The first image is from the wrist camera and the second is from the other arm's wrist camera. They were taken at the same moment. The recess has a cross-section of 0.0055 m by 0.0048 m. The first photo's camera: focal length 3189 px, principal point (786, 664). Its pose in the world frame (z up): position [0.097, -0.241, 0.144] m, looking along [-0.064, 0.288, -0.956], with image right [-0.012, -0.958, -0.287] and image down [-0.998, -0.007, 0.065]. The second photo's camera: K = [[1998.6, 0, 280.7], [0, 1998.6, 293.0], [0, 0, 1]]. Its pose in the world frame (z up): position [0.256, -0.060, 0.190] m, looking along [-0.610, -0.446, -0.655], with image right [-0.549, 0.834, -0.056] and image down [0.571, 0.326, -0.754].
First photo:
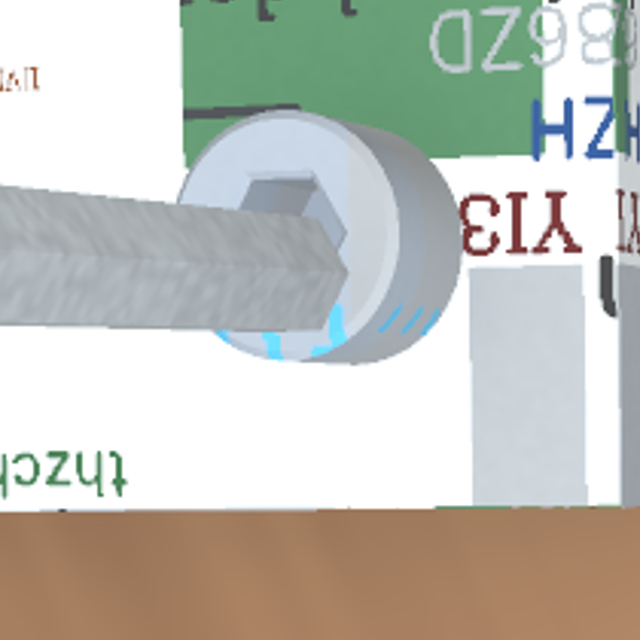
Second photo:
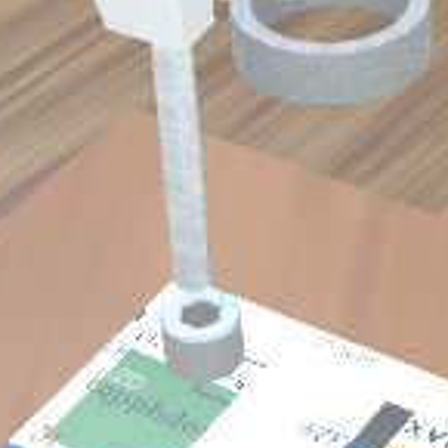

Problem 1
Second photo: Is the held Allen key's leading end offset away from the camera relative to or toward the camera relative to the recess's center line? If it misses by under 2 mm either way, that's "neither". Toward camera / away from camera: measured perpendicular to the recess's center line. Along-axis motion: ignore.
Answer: away
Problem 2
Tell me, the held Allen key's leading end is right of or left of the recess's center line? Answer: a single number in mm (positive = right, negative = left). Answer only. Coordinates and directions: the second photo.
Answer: -0.4
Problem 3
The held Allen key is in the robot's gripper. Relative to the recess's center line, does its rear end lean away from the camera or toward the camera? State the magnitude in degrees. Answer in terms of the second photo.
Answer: 1° away
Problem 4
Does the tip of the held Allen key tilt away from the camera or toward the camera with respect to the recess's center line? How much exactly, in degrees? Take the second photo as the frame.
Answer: 1° toward
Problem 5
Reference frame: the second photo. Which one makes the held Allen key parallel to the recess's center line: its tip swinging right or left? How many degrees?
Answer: 1° right
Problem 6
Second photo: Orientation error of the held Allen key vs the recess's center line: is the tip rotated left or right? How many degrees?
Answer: 1° left
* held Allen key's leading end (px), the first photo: (293, 275)
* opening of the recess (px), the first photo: (280, 235)
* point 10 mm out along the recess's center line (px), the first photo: (167, 218)
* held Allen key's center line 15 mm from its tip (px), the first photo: (115, 264)
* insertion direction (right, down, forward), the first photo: [0.29, -0.06, 0.96]
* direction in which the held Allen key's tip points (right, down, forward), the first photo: [0.29, -0.09, 0.95]
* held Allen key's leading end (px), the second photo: (193, 281)
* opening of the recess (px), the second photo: (200, 313)
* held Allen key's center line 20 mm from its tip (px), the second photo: (182, 154)
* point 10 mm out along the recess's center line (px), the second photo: (193, 253)
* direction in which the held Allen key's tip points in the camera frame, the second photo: [0.04, 0.77, 0.64]
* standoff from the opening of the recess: 3.1 mm
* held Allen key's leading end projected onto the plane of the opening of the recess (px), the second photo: (195, 299)
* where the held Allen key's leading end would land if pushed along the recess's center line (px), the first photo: (326, 279)
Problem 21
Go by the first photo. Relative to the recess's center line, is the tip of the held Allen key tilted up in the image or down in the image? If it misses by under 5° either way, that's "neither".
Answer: neither
